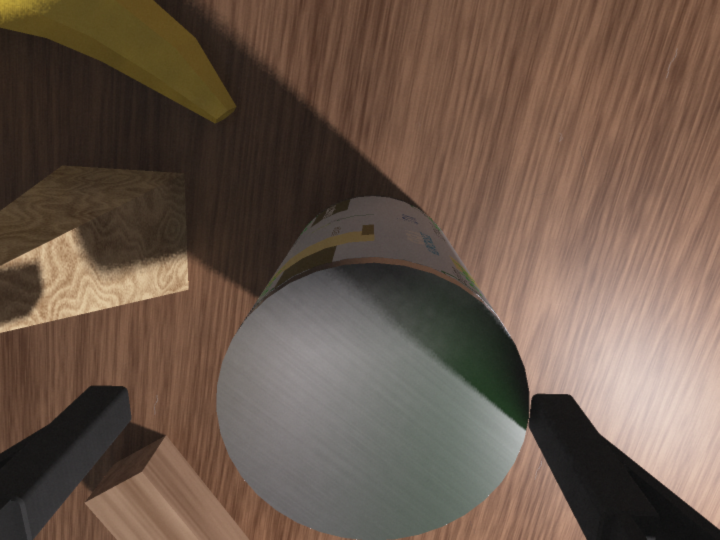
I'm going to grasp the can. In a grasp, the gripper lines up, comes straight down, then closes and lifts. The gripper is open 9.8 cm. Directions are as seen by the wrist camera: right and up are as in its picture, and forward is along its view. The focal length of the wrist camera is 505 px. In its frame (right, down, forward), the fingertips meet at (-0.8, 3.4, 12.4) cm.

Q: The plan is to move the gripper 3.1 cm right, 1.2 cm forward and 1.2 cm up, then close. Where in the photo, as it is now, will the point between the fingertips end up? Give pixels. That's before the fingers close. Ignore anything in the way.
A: (446, 349)

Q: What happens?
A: A finger hits the can on the way in.
